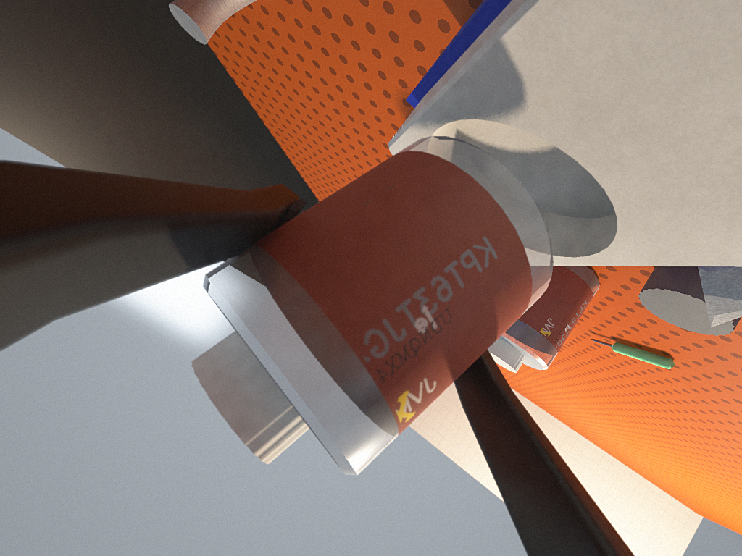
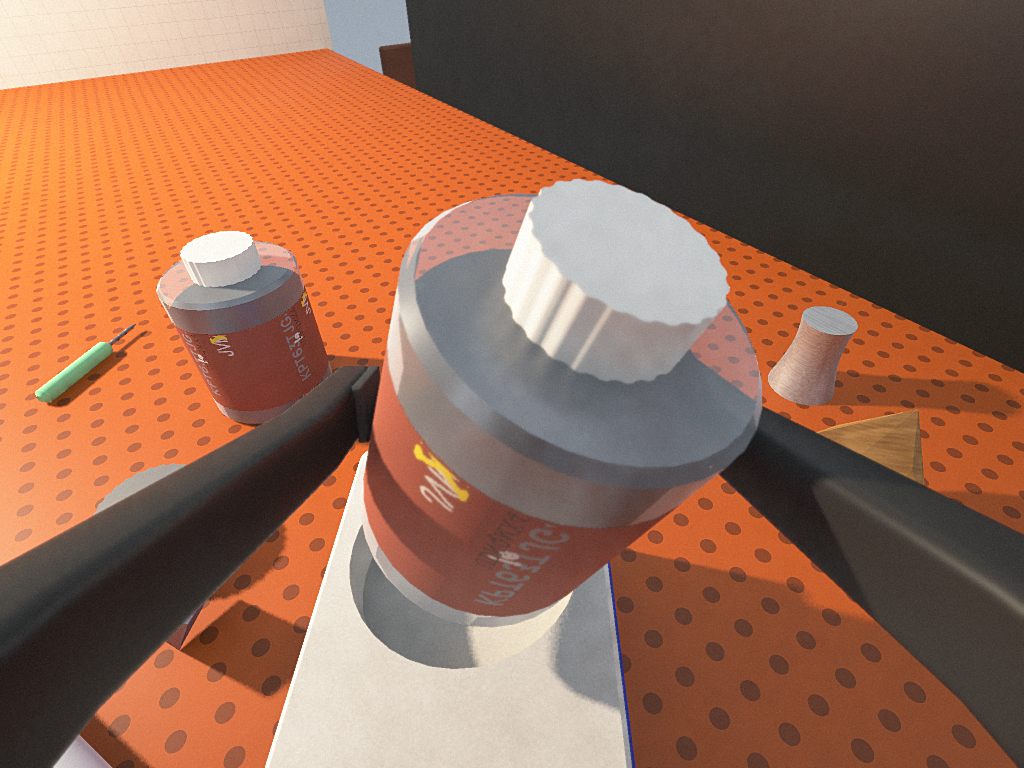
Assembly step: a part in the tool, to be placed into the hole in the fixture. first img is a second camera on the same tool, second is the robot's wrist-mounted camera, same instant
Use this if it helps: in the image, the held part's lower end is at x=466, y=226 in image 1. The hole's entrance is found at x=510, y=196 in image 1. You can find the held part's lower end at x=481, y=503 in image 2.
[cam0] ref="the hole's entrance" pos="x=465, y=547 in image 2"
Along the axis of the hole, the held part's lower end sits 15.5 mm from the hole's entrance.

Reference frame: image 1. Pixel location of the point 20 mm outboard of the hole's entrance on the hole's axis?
x=475, y=247
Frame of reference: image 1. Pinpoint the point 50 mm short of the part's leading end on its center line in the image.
x=343, y=322
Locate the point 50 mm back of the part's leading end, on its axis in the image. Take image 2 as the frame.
x=546, y=391
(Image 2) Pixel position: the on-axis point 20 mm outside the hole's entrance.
x=459, y=504
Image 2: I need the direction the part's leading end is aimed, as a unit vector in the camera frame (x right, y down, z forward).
[-0.29, 0.60, 0.75]
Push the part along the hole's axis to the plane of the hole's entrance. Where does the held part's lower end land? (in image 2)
x=484, y=536
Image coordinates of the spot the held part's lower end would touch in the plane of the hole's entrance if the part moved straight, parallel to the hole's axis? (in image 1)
x=493, y=188
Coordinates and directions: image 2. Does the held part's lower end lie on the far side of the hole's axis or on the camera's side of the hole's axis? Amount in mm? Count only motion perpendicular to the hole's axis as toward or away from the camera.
Far side, 2.5 mm
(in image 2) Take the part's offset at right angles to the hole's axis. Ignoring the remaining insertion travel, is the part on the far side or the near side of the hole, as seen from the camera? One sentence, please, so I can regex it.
It is on the far side.
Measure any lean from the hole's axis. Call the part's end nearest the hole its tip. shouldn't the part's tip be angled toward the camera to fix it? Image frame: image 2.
yes
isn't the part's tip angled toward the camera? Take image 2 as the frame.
no
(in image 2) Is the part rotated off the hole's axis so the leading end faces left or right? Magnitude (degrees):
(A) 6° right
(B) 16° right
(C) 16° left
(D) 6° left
C
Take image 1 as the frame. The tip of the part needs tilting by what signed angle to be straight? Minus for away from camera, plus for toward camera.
+15°
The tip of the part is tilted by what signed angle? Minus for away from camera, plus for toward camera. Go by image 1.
-15°
